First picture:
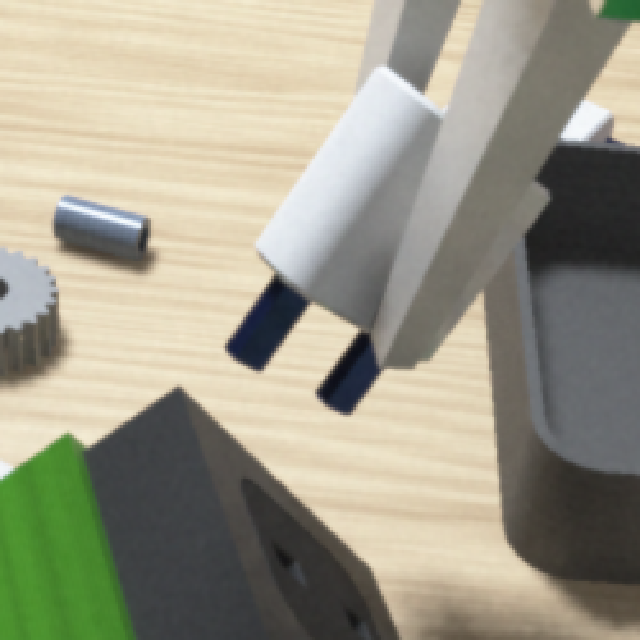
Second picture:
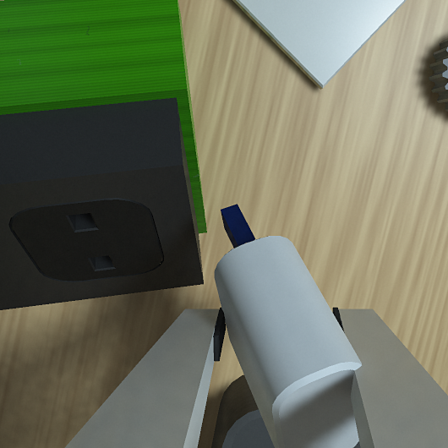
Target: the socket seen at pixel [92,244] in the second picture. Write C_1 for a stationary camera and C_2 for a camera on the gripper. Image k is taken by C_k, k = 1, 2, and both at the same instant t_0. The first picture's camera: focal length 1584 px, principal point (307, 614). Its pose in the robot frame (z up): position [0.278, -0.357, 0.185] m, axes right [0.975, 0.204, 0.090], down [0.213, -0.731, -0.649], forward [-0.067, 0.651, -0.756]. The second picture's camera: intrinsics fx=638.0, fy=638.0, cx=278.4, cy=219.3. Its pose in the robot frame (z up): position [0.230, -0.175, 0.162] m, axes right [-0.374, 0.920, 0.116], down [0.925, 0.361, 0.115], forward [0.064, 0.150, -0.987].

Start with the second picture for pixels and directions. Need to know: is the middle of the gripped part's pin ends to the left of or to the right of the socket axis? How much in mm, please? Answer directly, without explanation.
35 mm right
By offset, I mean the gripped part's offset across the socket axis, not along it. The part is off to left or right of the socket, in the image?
Right
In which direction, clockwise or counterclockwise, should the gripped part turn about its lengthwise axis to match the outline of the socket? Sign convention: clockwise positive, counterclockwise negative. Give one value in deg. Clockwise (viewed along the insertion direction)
2
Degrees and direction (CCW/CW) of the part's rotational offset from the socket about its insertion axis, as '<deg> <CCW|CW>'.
2 CCW
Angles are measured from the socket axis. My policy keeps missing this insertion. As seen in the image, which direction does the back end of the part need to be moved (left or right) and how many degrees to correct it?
Left, 12 degrees
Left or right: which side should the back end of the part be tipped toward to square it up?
Left
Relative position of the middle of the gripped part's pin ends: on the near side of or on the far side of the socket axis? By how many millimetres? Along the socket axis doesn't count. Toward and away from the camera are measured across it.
11 mm to the near side
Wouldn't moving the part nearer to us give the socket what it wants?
No
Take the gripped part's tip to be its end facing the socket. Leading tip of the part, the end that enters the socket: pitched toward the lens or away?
Away
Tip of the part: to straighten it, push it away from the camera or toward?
Toward
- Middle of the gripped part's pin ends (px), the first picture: (287, 384)
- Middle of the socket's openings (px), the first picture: (324, 594)
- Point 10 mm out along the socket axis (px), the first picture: (376, 560)
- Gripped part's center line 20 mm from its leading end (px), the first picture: (358, 285)
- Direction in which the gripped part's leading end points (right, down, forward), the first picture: [-0.58, 0.76, 0.29]
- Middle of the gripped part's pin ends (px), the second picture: (236, 246)
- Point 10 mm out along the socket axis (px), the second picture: (93, 280)
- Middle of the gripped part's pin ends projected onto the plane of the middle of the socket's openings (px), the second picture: (231, 211)
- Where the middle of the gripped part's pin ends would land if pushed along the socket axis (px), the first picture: (239, 417)
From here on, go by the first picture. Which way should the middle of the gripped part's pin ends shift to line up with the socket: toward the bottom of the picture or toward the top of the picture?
Down
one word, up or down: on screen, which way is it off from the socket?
up
